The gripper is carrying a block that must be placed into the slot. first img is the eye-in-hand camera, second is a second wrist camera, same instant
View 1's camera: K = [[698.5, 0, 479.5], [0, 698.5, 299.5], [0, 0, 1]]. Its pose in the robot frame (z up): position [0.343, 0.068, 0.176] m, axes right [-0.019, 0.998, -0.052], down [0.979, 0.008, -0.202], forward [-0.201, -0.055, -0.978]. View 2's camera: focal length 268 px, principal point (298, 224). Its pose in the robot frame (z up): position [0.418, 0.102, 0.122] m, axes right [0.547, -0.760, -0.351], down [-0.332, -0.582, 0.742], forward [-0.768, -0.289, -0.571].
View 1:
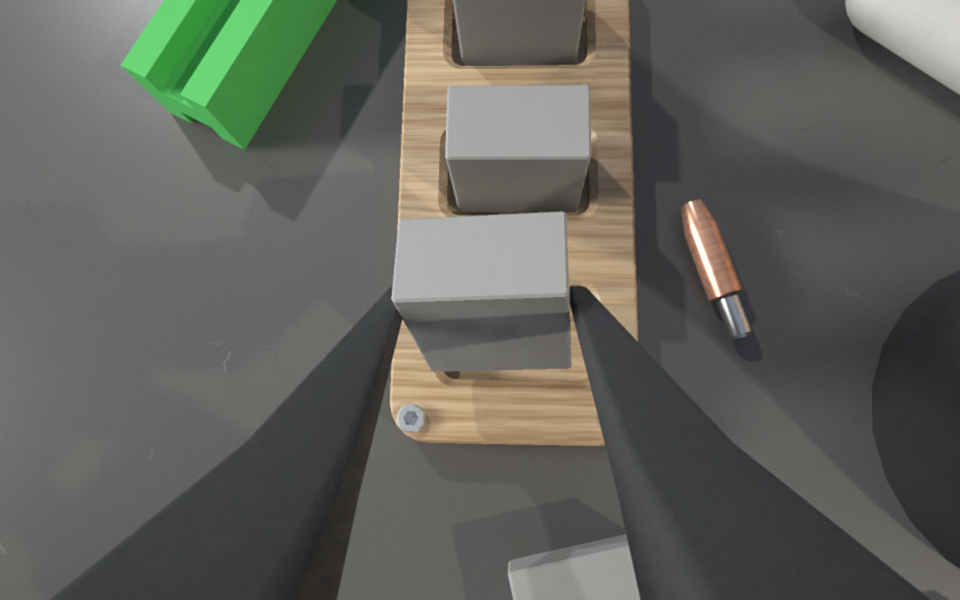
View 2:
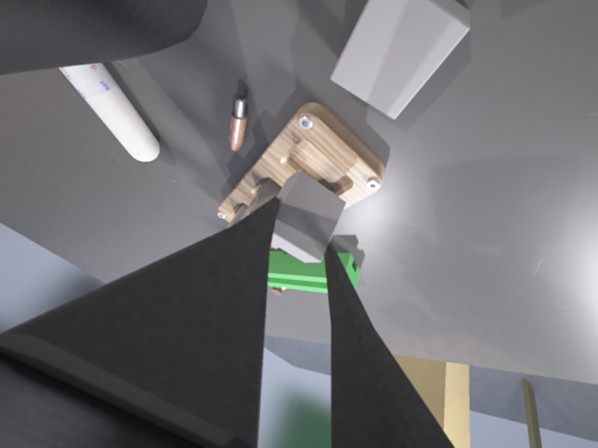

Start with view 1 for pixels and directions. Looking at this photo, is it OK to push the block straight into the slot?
Not yet. Tilt the block's tail end 5 deg to the right and 15 deg toward the bottom of the picture, pivoting on its leading end. Move the block 4 mm to the right and 2 mm toward the top of the picture. Then guide it straight in.

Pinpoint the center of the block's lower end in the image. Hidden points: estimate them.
(500, 334)

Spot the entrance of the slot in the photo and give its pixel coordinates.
(516, 332)

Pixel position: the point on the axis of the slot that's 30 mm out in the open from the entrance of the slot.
(516, 308)

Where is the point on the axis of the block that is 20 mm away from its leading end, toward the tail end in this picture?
(489, 293)

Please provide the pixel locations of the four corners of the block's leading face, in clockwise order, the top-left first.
(436, 303), (567, 299), (569, 367), (432, 370)

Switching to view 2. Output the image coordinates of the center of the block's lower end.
(316, 190)

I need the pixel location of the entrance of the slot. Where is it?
(316, 172)

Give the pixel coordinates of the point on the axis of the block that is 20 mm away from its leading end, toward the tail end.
(301, 222)

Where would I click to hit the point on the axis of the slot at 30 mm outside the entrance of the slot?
(297, 210)

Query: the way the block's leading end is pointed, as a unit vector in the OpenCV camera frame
[0.41, -0.85, 0.33]

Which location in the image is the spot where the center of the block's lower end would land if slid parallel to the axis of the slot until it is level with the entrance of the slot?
(323, 174)

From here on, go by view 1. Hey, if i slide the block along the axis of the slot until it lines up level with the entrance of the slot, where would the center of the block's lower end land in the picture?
(501, 342)
